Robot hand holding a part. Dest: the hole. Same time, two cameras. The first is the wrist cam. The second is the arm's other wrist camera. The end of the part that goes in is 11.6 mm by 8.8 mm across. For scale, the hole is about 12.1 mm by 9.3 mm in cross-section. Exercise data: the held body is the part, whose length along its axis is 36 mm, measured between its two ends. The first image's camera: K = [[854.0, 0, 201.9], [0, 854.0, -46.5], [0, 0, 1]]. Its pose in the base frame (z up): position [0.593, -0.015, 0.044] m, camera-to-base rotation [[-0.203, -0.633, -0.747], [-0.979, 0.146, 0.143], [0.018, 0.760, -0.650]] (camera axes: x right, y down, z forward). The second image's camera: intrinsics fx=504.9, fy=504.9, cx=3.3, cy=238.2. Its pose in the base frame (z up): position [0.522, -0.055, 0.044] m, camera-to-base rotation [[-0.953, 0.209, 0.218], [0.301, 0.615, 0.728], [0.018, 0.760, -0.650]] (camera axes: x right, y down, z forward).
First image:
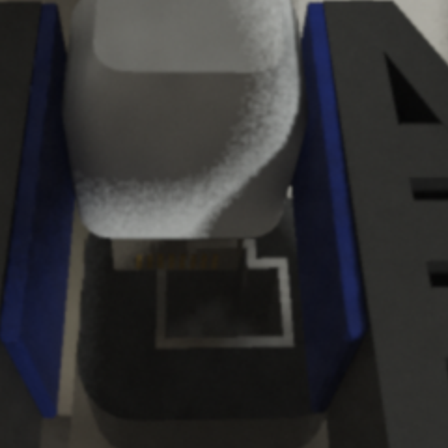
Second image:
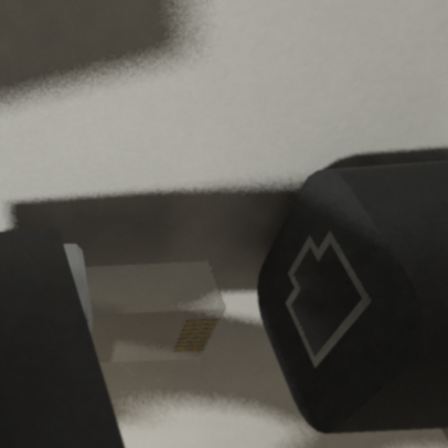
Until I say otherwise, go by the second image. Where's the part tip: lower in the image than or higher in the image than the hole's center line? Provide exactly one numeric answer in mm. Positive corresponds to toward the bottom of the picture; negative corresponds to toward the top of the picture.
0.2
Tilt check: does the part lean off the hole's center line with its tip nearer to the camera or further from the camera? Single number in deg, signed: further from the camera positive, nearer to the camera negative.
1
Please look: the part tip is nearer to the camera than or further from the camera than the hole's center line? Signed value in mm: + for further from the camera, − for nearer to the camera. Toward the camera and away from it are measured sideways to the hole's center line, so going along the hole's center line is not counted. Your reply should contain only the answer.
5.5
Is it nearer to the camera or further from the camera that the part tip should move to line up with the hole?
nearer
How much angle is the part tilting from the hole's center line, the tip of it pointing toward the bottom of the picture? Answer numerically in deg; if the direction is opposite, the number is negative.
1
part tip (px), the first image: (176, 236)
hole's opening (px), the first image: (223, 302)
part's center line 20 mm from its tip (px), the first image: (182, 135)
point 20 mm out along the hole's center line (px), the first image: (231, 223)
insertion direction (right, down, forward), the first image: [-0.01, 0.65, 0.76]
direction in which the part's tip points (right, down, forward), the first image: [-0.04, 0.65, 0.76]
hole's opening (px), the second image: (322, 302)
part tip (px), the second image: (205, 311)
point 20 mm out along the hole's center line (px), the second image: (139, 313)
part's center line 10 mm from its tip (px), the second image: (123, 315)
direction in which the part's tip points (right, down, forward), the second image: [1.00, -0.05, -0.03]
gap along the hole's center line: 10.9 mm
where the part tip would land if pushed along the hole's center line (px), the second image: (297, 305)
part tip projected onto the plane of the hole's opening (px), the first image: (177, 277)
